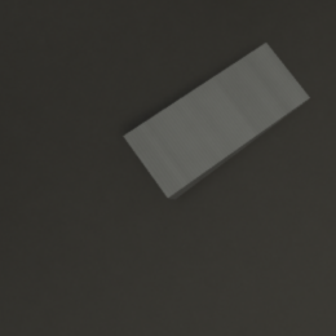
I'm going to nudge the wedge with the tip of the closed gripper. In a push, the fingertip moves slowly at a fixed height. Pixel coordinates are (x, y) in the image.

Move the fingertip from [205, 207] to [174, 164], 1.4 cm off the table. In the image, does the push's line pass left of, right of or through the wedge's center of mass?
Left of it

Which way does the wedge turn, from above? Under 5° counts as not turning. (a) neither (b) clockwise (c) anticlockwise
b
